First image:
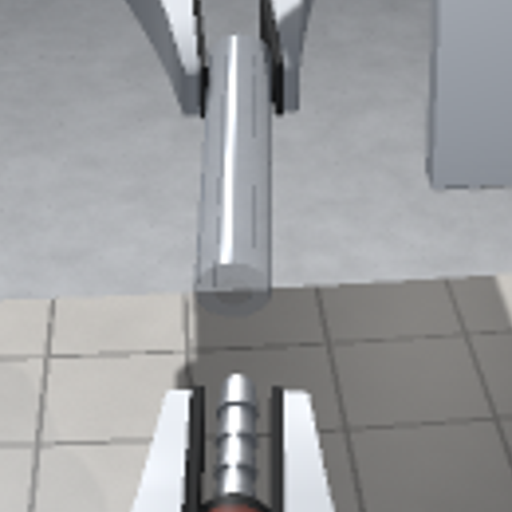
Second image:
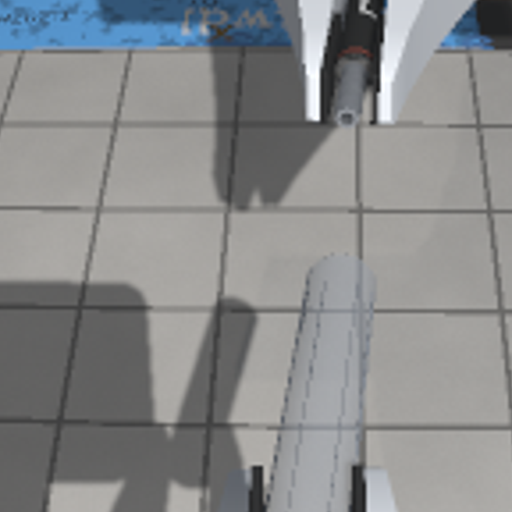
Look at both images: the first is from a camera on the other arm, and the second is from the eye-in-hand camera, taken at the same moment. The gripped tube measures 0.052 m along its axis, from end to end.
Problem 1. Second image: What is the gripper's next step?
Shift the gripped tube 2.8 mm to the left and 12.3 mm nearer to the camera. Then guide it straight on.
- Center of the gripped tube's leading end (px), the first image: [233, 292]
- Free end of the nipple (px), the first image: [238, 386]
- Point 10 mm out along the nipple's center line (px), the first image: [240, 320]
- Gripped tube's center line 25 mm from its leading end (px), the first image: [237, 169]
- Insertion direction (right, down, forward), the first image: [-0.04, 0.61, -0.79]
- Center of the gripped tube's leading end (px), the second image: [341, 281]
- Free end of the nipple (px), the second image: [347, 119]
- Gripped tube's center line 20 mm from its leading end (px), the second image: [329, 368]
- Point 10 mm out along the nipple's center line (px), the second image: [342, 149]
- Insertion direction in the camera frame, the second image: [0.11, -0.55, 0.83]
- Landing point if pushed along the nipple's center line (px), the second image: [354, 186]
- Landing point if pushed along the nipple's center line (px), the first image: [227, 456]
